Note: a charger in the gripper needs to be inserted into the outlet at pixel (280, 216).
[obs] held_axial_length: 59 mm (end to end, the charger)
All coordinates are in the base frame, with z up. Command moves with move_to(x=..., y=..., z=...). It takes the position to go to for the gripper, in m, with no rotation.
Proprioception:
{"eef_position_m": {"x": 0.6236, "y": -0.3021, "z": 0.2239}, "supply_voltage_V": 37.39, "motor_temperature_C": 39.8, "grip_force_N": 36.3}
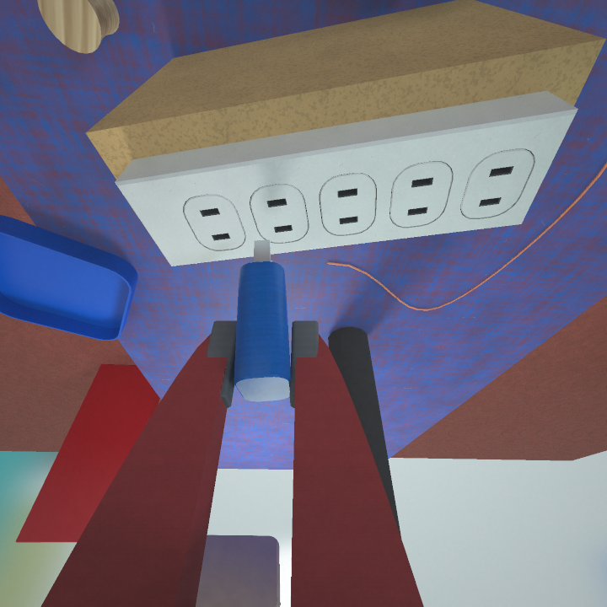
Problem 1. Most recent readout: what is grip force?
36.3 N

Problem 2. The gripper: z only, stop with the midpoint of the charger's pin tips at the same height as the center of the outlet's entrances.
move_to(x=0.6236, y=-0.3021, z=0.2127)
